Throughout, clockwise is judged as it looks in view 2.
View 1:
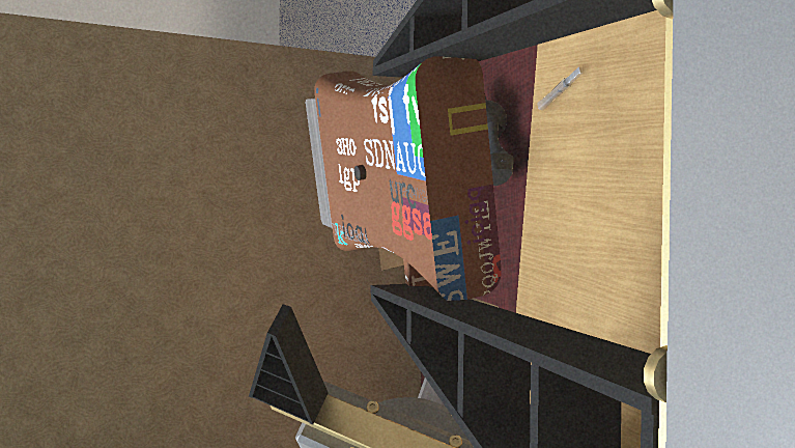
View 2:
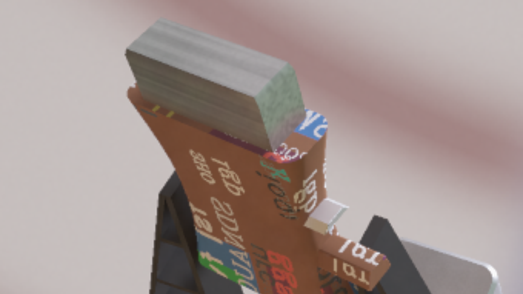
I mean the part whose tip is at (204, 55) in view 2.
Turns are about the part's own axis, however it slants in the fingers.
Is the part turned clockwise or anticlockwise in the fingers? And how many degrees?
10 degrees clockwise
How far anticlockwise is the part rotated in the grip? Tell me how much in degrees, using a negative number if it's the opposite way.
-10
